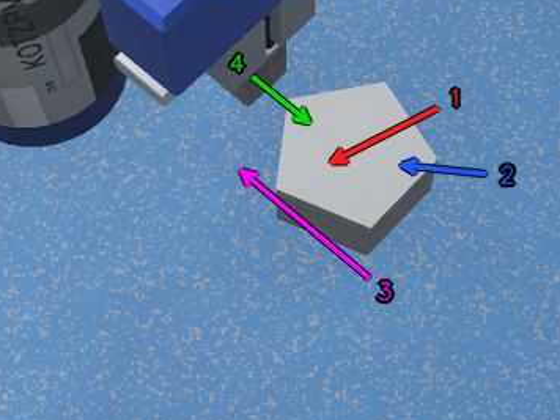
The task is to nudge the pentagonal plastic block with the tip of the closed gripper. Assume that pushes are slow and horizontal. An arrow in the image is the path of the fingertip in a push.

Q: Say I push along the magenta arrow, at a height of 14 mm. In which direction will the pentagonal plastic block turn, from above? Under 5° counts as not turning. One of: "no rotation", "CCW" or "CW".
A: CW
